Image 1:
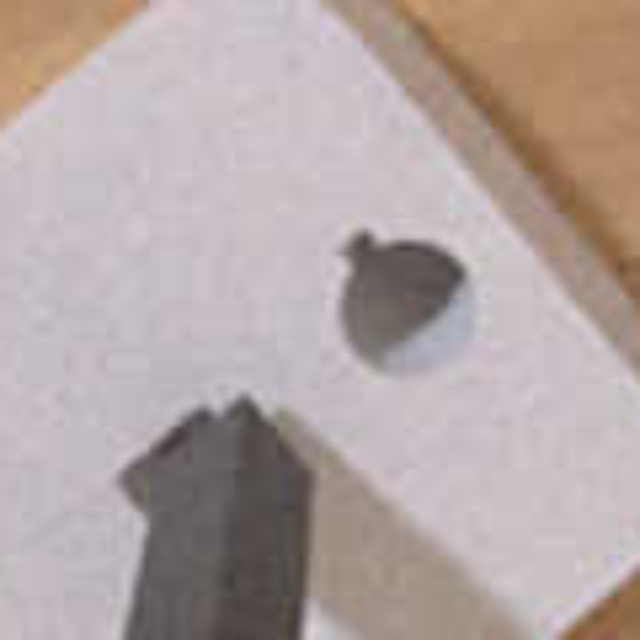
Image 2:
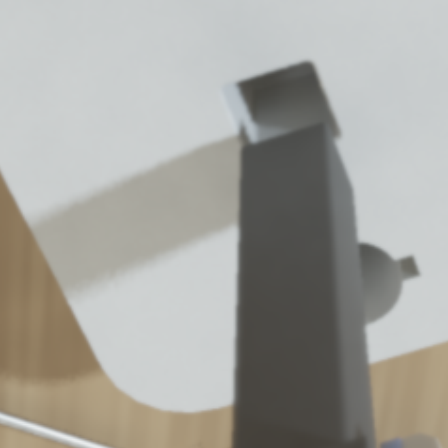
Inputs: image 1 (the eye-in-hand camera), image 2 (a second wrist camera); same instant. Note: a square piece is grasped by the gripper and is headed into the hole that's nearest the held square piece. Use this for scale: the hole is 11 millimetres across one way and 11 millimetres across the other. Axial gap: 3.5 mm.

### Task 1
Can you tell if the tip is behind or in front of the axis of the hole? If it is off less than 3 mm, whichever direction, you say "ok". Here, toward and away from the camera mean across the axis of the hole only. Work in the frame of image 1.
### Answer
in front
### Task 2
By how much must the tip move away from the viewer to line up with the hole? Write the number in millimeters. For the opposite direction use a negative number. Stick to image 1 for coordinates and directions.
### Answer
+4.4
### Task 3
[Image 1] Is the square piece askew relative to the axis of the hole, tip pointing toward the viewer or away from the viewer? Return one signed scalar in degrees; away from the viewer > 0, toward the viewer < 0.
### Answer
+1
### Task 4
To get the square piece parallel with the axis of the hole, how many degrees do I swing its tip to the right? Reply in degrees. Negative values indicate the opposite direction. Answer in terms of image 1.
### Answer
+1
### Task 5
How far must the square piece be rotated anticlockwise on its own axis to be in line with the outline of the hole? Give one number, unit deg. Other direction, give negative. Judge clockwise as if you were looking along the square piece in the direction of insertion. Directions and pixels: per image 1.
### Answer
0
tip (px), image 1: (237, 470)
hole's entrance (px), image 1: (195, 487)
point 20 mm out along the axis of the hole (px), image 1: (164, 630)
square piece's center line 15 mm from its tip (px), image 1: (223, 572)
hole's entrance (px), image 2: (281, 113)
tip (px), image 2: (297, 168)
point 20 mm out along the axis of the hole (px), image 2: (282, 210)
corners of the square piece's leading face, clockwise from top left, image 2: (238, 145), (327, 119), (355, 191), (269, 216)
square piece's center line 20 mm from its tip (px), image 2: (301, 277)
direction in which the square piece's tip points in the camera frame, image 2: [-0.08, -0.48, 0.87]
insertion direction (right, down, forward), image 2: [-0.08, -0.45, 0.89]
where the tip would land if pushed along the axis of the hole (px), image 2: (297, 152)
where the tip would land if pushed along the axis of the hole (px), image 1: (241, 448)
